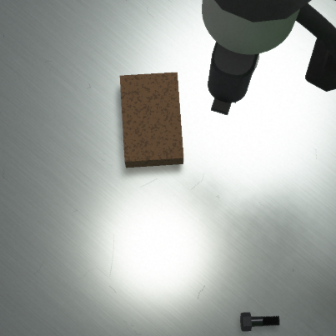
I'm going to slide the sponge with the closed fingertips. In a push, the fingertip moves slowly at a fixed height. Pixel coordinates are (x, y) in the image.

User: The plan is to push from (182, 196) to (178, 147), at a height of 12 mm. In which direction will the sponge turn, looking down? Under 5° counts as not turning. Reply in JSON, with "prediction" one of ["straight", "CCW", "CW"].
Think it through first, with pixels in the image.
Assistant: In the image, it goes mostly up.
The center of mass is at (151, 119).
The push's line passes right of the center of mass.
Pushing up, right of the center of mass, turns it counterclockwise.
Answer: {"prediction": "CCW"}
